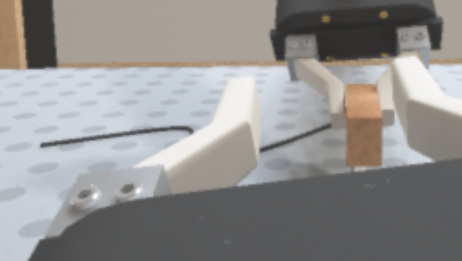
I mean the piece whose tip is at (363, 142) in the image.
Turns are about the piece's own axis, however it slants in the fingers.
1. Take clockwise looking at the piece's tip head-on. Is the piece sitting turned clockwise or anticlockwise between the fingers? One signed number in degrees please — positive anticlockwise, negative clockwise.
-4
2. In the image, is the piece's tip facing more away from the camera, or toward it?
toward
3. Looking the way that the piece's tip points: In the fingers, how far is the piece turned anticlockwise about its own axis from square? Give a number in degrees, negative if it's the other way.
4
